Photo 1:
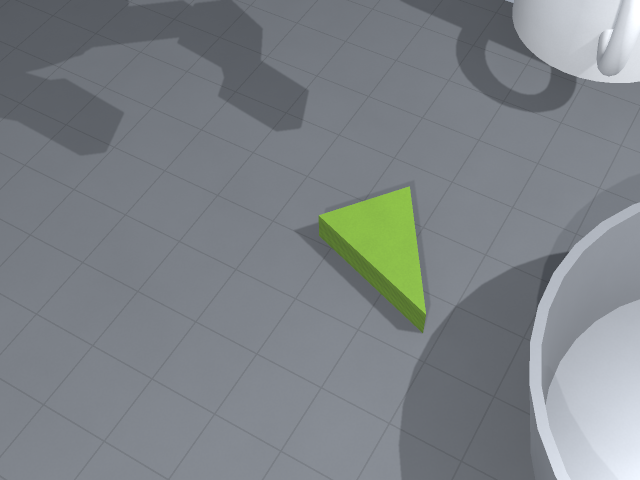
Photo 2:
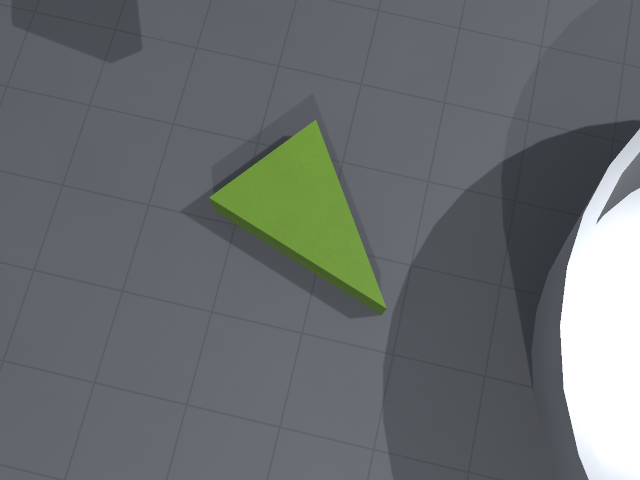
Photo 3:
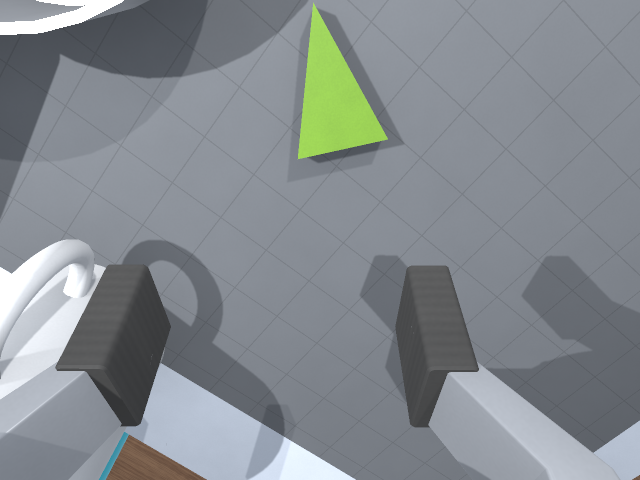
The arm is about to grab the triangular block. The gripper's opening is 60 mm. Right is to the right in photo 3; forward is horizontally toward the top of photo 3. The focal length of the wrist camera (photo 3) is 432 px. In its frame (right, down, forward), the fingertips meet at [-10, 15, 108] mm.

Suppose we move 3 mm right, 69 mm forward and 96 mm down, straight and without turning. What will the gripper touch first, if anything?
Nothing

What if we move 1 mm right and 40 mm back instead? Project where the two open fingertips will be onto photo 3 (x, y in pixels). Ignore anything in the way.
[184, 420] and [393, 421]

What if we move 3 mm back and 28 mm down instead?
[193, 261] and [384, 261]

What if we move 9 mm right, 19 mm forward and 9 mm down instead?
[199, 215] and [436, 216]

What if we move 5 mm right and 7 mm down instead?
[190, 284] and [416, 285]

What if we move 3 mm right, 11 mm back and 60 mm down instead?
[224, 244] and [378, 244]

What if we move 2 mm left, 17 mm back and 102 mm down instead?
[233, 223] and [358, 223]
